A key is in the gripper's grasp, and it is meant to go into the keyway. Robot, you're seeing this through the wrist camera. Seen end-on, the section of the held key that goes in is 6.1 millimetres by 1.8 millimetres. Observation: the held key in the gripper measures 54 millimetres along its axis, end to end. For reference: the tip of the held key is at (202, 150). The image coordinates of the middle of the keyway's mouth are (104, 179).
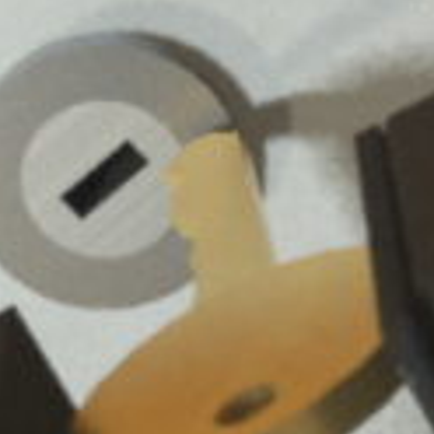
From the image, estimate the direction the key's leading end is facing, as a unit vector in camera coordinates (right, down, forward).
[-0.06, -0.26, 0.96]
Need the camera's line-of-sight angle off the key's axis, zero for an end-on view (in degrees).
18°
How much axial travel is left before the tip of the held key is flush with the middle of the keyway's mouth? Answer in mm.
2.2 mm
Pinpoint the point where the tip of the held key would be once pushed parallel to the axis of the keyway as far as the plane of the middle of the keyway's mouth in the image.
(202, 140)
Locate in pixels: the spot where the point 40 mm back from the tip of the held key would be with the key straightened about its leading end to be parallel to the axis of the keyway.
(210, 378)
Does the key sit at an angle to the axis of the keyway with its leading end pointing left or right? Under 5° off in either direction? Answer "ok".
ok
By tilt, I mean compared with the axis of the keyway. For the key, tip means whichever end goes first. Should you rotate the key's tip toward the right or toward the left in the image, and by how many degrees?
Toward the right, 3°
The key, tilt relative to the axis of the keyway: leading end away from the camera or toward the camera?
away
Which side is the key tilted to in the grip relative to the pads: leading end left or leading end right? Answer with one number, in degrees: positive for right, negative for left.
-5
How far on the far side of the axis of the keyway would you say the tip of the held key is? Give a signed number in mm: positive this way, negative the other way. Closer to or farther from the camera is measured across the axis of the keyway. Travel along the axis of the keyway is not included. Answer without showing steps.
-3.2
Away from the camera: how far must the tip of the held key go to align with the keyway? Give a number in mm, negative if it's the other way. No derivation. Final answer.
+3.2
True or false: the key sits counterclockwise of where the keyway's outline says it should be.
False.
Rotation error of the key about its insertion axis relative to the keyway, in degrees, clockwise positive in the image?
+13
